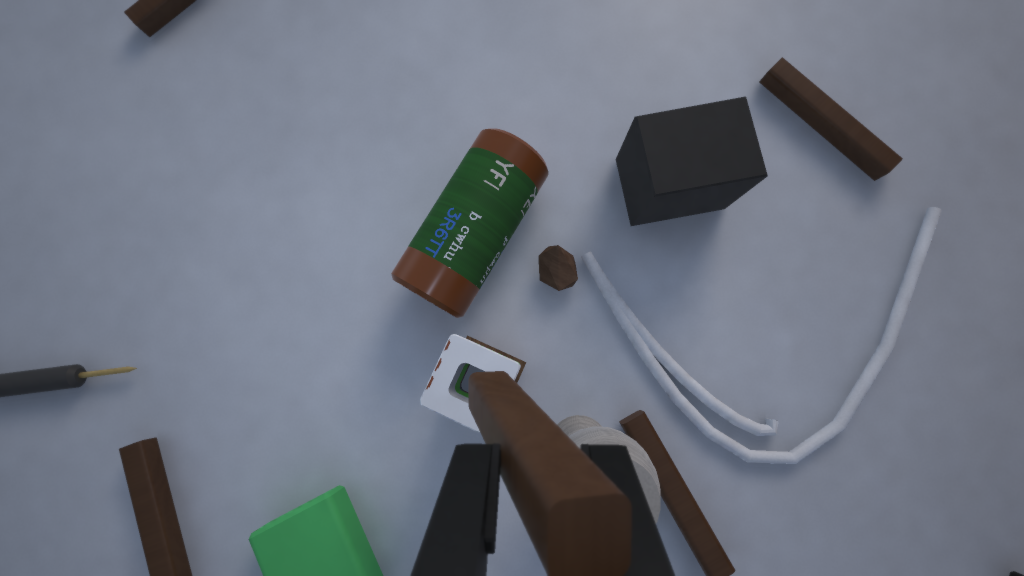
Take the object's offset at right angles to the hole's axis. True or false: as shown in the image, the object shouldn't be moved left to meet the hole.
False

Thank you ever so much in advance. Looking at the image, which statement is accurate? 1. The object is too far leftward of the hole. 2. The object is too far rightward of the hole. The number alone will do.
2

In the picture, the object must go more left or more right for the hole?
More left

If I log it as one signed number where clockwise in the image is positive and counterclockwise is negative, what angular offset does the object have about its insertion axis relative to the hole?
-25°

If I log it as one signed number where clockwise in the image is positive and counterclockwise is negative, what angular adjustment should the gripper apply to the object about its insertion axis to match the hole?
25°

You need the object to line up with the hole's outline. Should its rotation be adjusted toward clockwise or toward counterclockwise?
It should be adjusted toward clockwise.

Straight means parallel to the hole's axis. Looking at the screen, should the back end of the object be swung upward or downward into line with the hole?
upward

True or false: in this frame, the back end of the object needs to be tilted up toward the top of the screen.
True

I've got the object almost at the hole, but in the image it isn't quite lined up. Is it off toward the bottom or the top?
bottom

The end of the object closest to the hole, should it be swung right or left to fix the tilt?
It should be swung right.

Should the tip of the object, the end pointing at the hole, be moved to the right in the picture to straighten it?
Yes

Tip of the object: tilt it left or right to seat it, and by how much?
Right by 14°
